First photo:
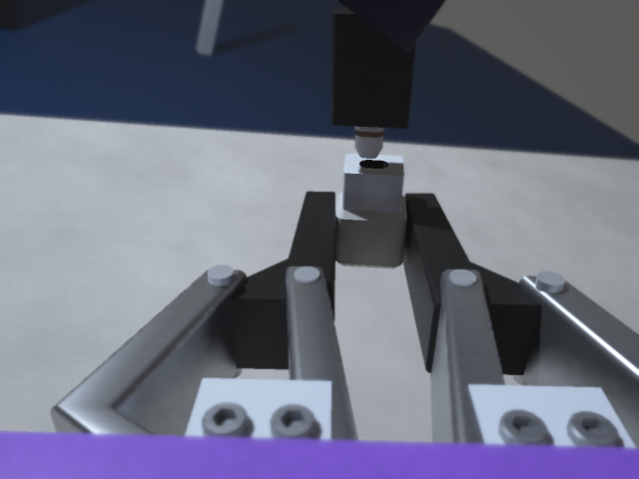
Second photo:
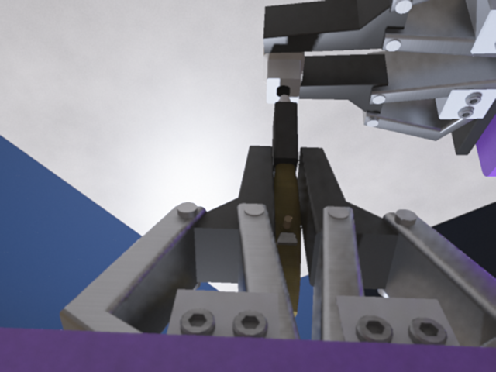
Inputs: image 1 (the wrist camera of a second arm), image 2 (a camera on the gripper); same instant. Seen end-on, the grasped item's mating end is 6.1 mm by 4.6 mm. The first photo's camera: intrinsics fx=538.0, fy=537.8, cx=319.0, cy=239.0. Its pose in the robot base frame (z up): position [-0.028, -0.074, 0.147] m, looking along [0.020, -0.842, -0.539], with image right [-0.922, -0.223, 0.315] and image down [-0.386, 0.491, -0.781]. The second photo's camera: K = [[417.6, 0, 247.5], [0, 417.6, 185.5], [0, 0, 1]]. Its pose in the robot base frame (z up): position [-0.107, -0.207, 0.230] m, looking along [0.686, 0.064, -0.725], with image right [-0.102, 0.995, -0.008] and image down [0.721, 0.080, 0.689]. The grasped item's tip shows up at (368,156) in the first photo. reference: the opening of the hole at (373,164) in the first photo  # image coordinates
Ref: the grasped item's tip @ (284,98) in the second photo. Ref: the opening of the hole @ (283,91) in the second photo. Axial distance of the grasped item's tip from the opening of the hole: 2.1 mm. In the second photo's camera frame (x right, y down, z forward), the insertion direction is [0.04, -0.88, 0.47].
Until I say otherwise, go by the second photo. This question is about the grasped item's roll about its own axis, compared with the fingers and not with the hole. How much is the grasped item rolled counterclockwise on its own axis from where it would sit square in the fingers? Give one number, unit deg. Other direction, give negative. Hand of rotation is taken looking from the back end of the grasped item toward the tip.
0

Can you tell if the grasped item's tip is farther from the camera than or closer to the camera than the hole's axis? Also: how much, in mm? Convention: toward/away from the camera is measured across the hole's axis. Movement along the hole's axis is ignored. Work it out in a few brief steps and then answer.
The second photo: tip at (284,98), hole at (283,91)
The first photo: tip at (368,156), hole at (373,164)
Let g be the gap along the axis, d the offset away from the second photo's camera, and s the offset to the right in the second photo
s ≈ 0.4 mm
In the second photo it looks 2.5 mm out along the axis: 0.76 g + 0.65 d = 2.5
In the first photo it looks -1.3 mm across the axis (right is positive): -1.0 d + 0.05 s = -1.3
Solving: g = 2.2 mm, d = 1.3 mm
Answer: farther, 1.3 mm
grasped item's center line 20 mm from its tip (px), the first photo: (373,63)
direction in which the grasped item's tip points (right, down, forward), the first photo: [0.00, 0.86, 0.51]
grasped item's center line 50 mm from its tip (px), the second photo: (284,229)
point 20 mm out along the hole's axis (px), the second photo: (283,138)
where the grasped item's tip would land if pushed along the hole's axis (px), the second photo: (284,94)
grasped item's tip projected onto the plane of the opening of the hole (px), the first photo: (367,164)
